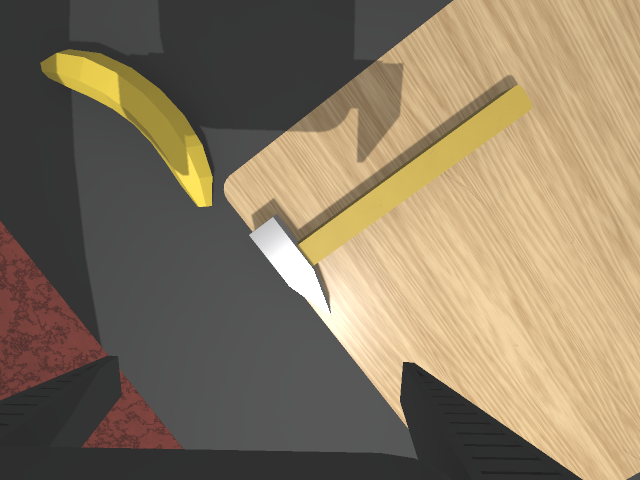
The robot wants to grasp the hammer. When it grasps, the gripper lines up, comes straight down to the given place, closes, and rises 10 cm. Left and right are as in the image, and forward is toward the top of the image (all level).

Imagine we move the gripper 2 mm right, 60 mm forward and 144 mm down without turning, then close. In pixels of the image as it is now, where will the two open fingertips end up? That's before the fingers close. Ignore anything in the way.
(227, 192) and (360, 196)

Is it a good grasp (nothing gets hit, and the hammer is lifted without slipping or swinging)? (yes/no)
no

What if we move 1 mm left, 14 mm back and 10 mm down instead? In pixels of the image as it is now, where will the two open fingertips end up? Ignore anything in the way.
(138, 392) and (391, 397)
